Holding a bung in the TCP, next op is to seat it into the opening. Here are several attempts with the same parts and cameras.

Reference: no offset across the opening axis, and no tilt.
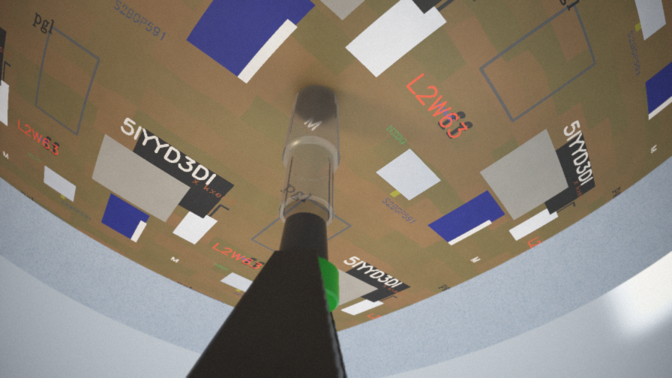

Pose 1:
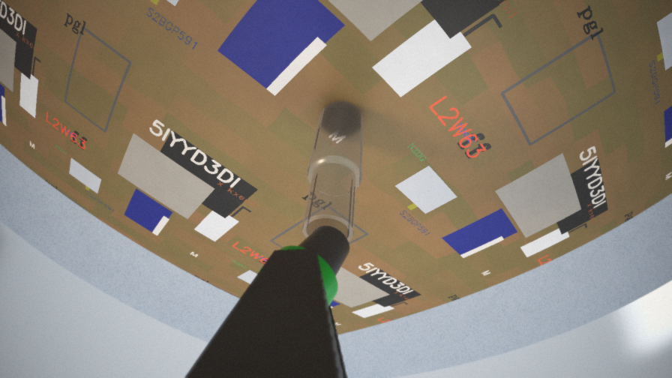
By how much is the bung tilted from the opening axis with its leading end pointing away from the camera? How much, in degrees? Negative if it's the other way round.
16
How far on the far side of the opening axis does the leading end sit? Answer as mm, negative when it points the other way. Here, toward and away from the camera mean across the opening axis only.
-6
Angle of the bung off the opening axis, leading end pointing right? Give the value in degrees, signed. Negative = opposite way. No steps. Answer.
21

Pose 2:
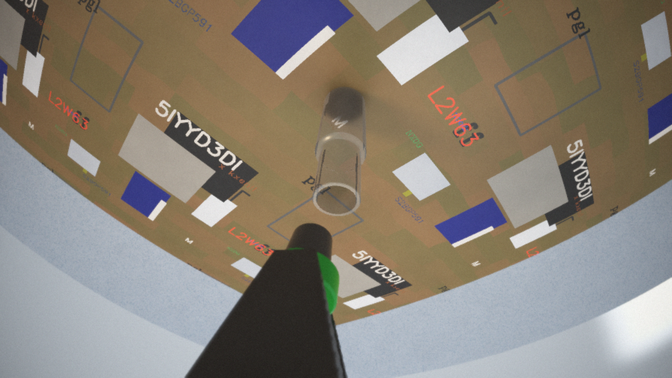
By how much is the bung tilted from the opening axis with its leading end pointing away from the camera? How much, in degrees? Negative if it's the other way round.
16
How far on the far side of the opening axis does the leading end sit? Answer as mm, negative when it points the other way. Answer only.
-1
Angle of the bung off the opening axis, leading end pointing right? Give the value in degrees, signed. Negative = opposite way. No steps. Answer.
3

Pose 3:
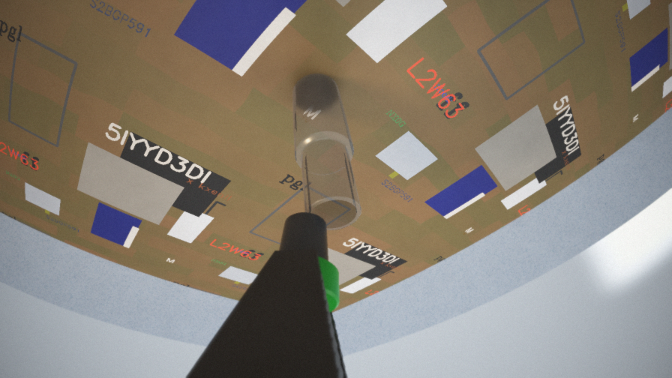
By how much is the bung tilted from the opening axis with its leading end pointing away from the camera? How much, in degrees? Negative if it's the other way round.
5
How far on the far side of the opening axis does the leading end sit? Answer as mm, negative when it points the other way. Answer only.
0
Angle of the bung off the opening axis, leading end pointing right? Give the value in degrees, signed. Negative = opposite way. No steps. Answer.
7
